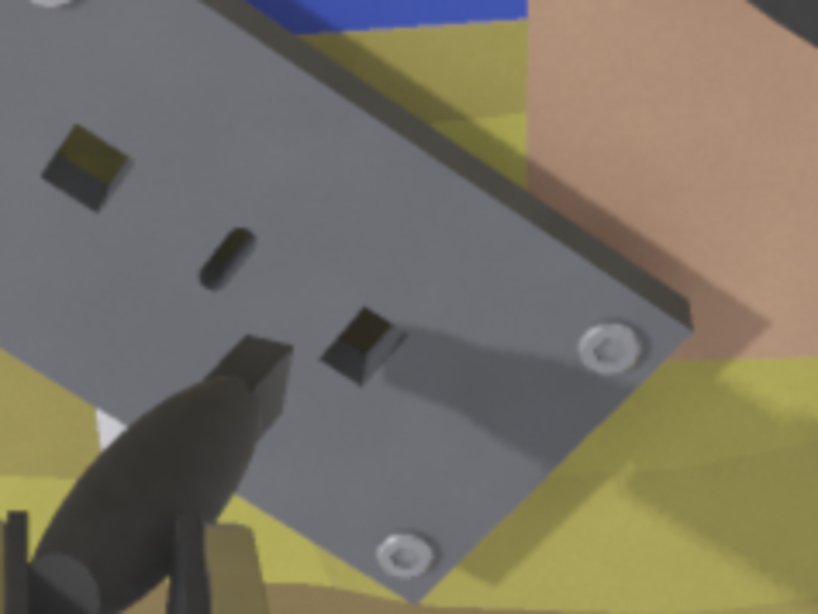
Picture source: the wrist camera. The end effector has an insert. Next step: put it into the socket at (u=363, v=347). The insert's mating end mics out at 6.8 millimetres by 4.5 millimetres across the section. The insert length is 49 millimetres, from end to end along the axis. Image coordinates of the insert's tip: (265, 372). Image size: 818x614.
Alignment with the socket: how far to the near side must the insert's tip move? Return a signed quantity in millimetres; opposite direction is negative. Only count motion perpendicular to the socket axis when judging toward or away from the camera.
-5
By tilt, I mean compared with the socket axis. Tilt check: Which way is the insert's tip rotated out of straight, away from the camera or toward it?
The tip is rotated 10° away from the camera.
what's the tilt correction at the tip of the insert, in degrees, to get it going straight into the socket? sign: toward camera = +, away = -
+10°
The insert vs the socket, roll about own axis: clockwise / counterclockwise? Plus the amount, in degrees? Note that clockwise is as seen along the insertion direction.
28 deg counterclockwise
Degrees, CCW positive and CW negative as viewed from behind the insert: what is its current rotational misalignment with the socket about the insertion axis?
28°
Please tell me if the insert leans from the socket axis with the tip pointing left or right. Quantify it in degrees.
13 deg right
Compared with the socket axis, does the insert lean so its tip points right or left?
Right
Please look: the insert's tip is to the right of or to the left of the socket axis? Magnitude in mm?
9 mm left
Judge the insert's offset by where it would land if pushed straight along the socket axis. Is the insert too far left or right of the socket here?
left
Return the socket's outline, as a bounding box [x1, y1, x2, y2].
[317, 305, 409, 387]
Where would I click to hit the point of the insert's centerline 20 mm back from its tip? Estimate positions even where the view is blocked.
(195, 449)
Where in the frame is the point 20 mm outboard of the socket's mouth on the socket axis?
(351, 457)
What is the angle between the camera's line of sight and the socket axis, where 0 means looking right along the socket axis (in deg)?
30
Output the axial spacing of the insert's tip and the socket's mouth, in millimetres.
16
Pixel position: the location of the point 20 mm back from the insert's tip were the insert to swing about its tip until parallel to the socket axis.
(243, 494)
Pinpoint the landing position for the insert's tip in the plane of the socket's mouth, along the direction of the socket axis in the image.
(280, 291)
